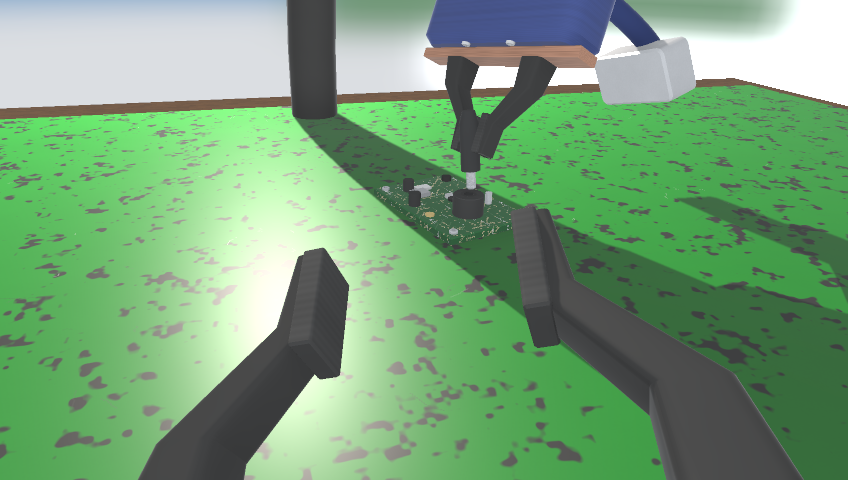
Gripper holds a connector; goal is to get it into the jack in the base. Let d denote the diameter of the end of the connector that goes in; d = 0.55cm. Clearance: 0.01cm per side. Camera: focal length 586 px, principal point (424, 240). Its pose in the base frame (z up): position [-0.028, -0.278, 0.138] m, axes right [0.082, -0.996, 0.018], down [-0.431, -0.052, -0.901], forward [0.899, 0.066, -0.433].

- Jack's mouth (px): (468, 193)
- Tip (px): (471, 188)
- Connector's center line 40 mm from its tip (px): (468, 119)
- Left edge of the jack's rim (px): (463, 193)
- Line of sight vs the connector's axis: 74.3 deg
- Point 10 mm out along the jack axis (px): (469, 177)
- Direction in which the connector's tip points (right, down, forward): [0.06, 0.93, 0.35]

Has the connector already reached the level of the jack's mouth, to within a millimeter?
Yes
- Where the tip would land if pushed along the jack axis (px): (471, 189)

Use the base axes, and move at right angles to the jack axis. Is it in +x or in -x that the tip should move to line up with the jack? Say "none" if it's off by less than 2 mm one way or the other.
-x

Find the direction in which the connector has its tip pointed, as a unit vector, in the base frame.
[-0.08, -0.09, -0.99]

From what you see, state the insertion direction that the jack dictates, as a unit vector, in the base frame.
[0.00, 0.00, -1.00]

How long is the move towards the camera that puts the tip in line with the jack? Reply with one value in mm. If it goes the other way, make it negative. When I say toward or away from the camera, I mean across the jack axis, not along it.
7.9

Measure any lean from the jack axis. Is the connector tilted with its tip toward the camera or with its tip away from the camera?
It's tilted 4.7° with its tip toward the camera.

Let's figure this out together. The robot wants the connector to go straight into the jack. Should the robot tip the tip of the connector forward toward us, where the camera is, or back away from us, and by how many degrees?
Back away from us, 4.7 degrees.

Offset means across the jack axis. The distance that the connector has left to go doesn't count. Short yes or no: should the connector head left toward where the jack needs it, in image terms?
Yes

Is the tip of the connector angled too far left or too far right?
Too far right
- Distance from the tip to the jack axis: 8.0 mm
